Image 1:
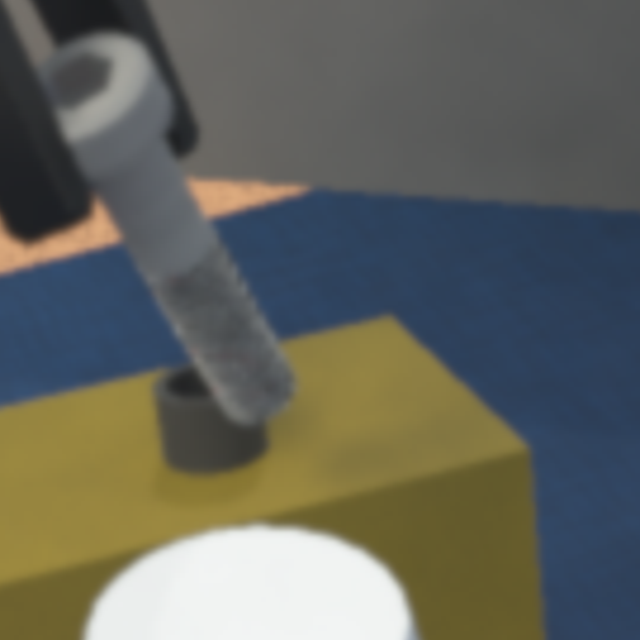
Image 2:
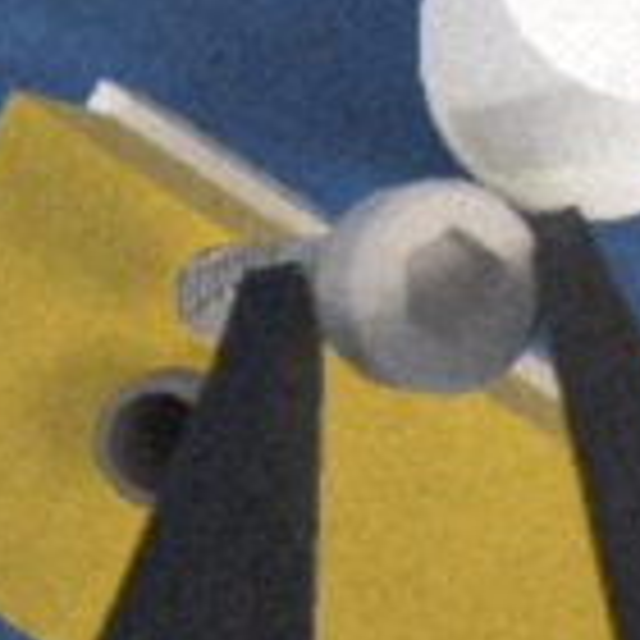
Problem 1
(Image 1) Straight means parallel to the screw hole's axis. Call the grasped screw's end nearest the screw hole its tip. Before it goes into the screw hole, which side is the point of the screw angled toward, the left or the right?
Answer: It's angled toward the right.

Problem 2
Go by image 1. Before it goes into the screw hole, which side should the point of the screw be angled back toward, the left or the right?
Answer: It should be angled back toward the left.

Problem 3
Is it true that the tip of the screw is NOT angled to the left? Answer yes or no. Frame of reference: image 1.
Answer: yes

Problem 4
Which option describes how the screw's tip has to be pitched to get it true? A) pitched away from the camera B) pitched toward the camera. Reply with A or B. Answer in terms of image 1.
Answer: B

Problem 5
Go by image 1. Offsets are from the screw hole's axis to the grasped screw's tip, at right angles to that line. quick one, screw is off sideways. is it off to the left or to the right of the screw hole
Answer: to the right

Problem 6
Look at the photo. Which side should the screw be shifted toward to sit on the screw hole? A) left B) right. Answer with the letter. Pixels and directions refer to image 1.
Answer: A

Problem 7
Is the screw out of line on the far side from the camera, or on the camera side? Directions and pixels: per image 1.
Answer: On the camera side, 12.8 mm.

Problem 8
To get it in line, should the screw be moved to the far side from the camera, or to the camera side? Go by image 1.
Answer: To the far side from the camera, 12.8 mm.

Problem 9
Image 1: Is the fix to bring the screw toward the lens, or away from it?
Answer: Away from the lens, 12.8 mm.
